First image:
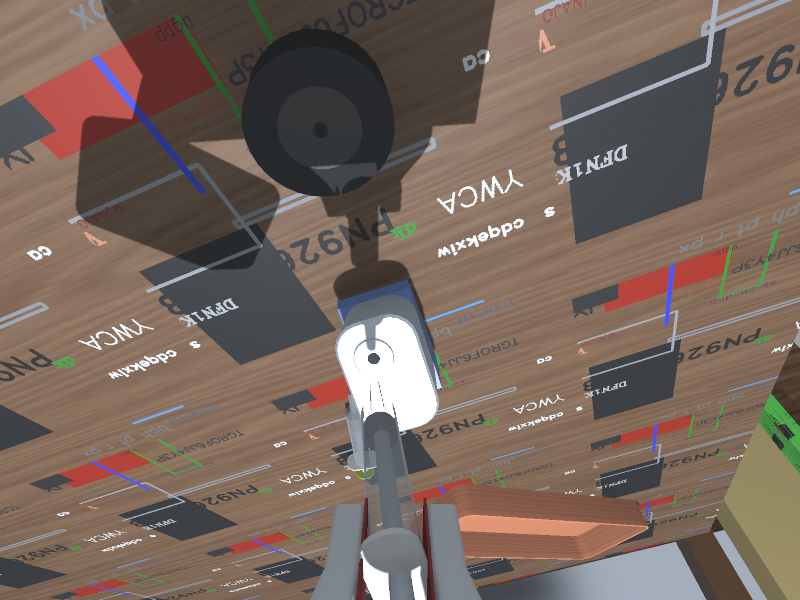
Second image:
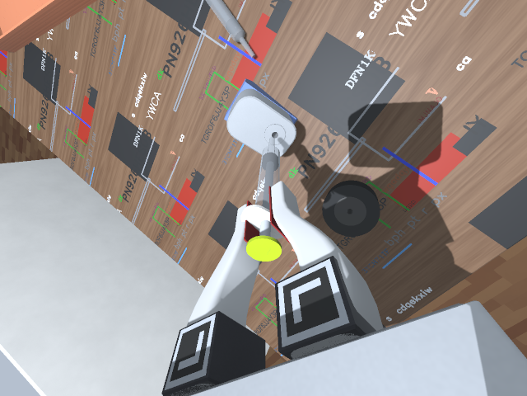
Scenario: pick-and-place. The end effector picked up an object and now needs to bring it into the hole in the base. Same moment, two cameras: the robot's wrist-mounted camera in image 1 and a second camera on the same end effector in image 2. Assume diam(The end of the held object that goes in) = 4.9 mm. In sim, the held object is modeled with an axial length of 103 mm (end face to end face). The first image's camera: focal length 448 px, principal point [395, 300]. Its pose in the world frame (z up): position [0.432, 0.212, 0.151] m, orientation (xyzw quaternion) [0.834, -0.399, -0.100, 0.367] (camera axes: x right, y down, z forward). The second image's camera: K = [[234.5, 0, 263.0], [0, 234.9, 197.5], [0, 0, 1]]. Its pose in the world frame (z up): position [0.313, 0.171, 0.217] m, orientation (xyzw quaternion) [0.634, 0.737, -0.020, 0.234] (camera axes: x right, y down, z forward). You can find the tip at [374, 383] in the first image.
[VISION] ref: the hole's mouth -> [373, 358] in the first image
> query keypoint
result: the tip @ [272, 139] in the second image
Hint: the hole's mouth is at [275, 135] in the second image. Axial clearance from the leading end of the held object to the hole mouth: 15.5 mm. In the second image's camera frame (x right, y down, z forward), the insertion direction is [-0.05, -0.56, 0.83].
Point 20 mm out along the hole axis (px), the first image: [369, 379]
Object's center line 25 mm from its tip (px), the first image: [378, 417]
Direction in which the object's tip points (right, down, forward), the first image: [-0.10, -0.27, 0.96]
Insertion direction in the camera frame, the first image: [0.03, -0.27, 0.96]
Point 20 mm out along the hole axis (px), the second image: [277, 144]
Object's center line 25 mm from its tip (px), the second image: [270, 155]
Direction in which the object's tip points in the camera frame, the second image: [0.06, -0.62, 0.78]
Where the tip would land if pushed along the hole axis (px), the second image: [270, 132]
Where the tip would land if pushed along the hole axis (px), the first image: [377, 367]

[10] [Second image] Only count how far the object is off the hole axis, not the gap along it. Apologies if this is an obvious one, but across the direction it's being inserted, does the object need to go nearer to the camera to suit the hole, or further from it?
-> further

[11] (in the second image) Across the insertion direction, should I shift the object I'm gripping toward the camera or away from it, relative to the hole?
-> I should shift it away from the camera.

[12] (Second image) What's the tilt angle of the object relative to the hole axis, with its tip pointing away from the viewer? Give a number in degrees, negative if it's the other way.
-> -3

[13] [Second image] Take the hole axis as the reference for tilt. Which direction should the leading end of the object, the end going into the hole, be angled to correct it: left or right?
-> left

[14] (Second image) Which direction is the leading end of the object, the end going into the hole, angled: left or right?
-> right
